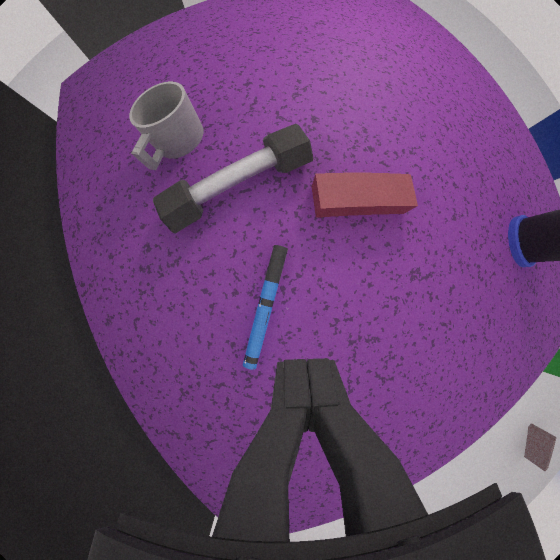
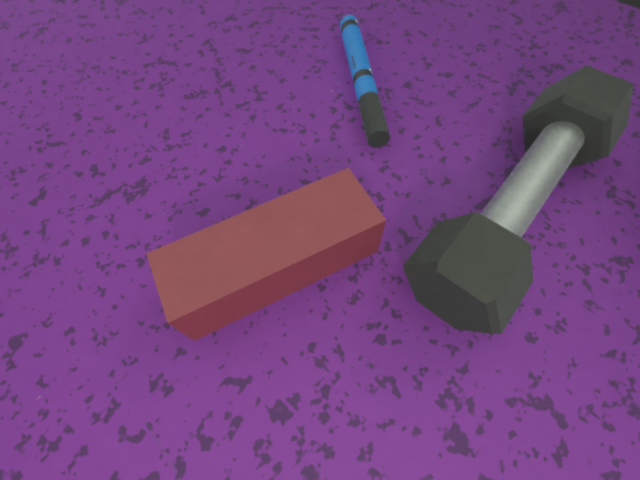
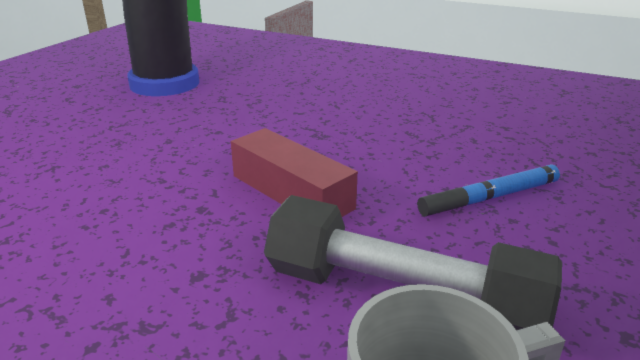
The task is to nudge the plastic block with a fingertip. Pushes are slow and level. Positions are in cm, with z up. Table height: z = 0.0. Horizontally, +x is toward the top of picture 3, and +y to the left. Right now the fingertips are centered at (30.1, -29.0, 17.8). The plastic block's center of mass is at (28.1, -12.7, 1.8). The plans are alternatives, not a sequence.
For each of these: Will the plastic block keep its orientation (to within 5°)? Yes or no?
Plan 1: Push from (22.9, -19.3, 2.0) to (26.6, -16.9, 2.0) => No
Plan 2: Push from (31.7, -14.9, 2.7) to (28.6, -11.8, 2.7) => No
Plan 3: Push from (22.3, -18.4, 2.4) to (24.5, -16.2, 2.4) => Yes
